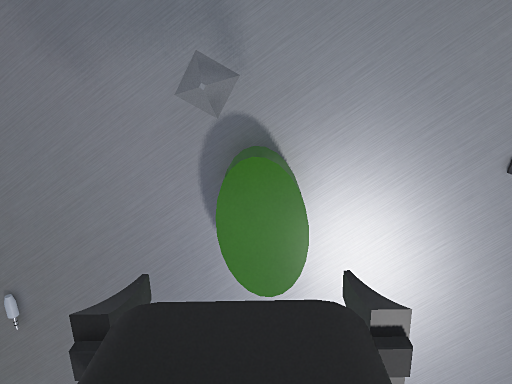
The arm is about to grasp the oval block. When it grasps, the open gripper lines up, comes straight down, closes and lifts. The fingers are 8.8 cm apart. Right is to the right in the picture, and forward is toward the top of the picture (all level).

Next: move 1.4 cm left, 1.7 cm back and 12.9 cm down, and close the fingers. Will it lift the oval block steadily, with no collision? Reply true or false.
false

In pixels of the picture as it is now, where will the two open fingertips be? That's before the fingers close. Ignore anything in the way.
(179, 218) and (291, 216)

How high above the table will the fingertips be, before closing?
1.3 cm
